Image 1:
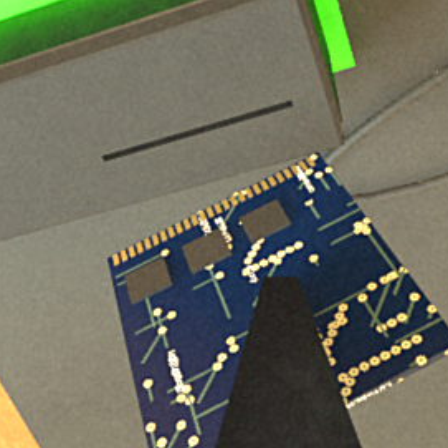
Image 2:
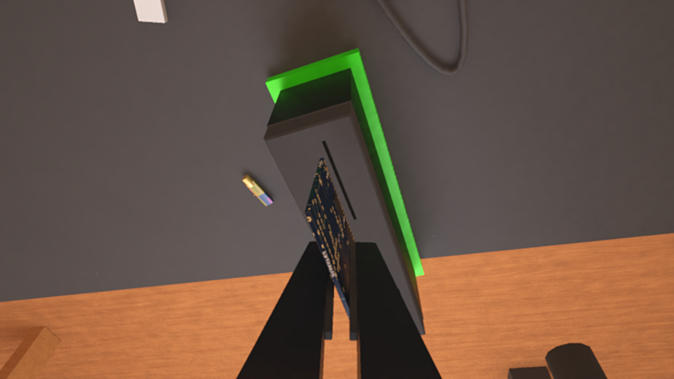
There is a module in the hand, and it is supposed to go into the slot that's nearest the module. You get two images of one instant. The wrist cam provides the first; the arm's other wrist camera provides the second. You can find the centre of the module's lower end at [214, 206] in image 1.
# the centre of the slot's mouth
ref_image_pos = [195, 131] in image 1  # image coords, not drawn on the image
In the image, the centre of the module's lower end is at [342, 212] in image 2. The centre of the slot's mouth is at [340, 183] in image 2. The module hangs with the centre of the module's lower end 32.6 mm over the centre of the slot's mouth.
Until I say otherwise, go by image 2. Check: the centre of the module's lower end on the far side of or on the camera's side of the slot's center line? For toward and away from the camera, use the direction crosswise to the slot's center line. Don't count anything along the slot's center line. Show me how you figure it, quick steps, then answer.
Image 2: leading end at [342, 212], slot at [340, 183]
Image 1: leading end at [214, 206], slot at [195, 131]
Let g be the gap along the axis, d the offset away from image 2's camera, and s the offset to the right in image 2
s ≈ 1.2 mm
In image 2 it looks 13.4 mm out along the axis: 0.59 g + 0.81 d = 13.4
In image 1 it looks 7.3 mm across the axis (right is positive): -0.98 d + 0.19 s = 7.3
Solving: g = 32.6 mm, d = -7.2 mm
Answer: camera's side

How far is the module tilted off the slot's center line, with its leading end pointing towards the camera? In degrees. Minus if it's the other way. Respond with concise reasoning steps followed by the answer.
Leading end at [342, 212]
50 mm back along its center line: [340, 268]
If it were straight, that would be at [340, 303]
The difference has a component of 29.1 px towards the camera
At about 1.85 px/mm, that's 29.1 / 1.85 = 15.7 mm
Its back end leans asin(15.7 / 50) = 18° that way, so its leading end points away from the camera
Answer: -18

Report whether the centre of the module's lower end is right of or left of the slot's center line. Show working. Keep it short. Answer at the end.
Leading end at [342, 212], slot at [340, 183]
Gap along the axis ≈ 32.6 mm
Pushed straight in, it lands at [343, 172]
Its miss has a component of 2.3 px right
Scale that way ≈ 1.86 px/mm
Offset = 2.3 / 1.86 = 1.2 mm
Answer: right

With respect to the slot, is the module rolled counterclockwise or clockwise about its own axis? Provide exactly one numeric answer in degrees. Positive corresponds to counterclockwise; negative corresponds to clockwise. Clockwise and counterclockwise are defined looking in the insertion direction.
+2

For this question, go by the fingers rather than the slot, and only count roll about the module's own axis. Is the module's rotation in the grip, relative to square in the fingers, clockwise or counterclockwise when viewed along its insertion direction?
Counterclockwise

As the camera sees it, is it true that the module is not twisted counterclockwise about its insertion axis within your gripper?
No
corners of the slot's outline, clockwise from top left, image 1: [102, 155], [290, 100], [292, 106], [105, 161]
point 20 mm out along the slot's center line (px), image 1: [188, 172]
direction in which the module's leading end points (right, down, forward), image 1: [-0.32, -0.55, 0.77]
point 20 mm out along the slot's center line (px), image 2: [339, 206]
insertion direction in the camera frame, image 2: [0.03, -0.60, 0.80]
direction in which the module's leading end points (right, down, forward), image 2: [0.03, -0.32, 0.95]
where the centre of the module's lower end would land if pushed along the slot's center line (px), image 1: [221, 136]
